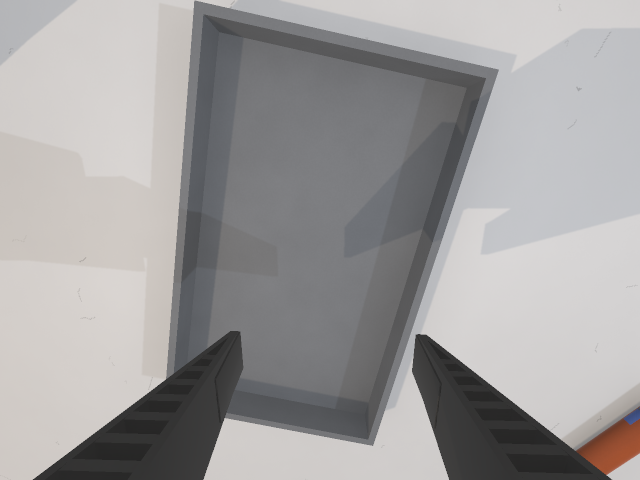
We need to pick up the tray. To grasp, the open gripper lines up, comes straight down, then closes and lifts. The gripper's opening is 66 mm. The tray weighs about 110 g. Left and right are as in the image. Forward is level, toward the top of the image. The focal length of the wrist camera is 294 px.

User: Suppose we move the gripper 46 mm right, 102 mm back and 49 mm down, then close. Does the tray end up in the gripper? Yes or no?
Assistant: No

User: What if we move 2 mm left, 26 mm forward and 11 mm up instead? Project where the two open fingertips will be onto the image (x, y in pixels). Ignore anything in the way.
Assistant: (219, 302) and (422, 305)

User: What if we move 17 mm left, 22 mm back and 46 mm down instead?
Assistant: (237, 331) and (355, 333)

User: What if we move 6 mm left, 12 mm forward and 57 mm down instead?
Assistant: (259, 267) and (377, 269)
